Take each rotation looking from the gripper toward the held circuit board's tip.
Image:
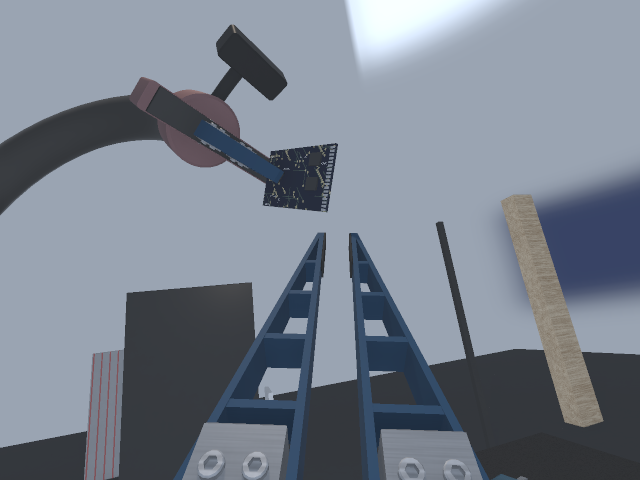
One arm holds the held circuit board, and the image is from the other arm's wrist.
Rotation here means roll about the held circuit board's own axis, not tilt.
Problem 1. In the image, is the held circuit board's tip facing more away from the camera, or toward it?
toward

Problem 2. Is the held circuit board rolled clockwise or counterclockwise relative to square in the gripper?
clockwise
